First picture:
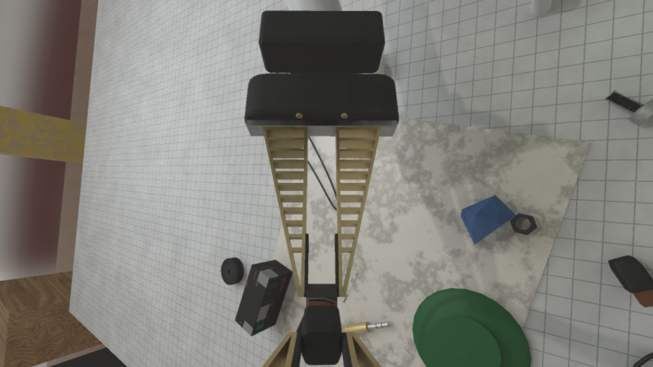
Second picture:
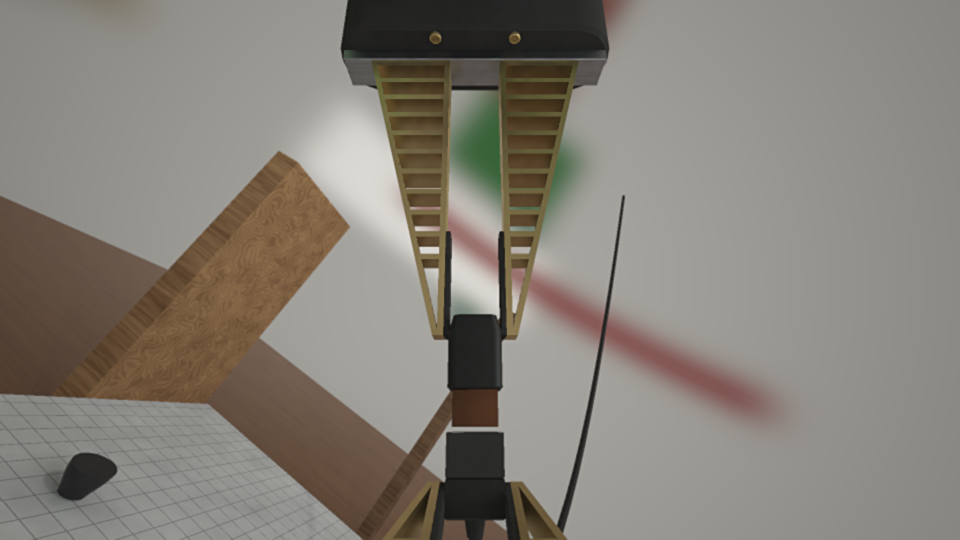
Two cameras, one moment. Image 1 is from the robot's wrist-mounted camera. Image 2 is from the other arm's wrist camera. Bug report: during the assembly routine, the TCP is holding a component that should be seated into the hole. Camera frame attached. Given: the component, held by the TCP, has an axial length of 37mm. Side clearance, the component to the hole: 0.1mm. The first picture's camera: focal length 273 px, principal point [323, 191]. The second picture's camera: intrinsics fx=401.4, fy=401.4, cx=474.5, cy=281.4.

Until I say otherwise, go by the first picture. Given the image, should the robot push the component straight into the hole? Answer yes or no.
Yes. It's lined up and straight, so push it straight in.
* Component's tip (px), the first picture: [321, 312]
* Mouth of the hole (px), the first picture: [321, 310]
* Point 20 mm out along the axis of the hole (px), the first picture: [321, 327]
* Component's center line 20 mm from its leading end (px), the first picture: [321, 329]
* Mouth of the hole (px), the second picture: [474, 432]
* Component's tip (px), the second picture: [474, 426]
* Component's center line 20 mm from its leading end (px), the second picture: [474, 365]
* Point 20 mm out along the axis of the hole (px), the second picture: [474, 370]
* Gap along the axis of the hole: 2 mm
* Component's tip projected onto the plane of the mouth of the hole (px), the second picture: [474, 432]
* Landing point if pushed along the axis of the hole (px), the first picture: [321, 310]
